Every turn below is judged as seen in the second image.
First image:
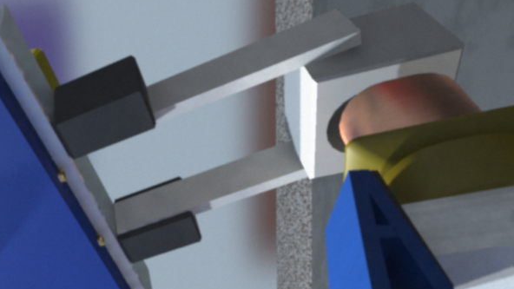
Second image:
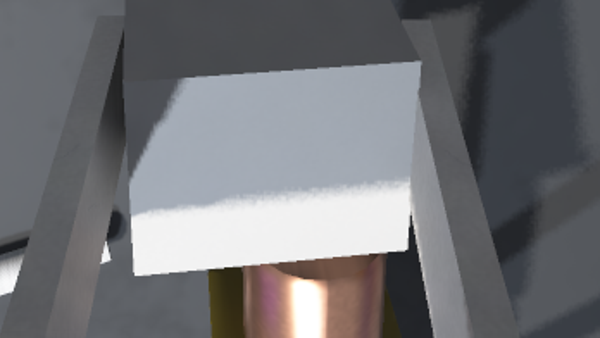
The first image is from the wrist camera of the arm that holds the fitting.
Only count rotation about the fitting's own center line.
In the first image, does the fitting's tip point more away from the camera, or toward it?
away
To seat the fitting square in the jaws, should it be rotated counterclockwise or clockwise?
counterclockwise
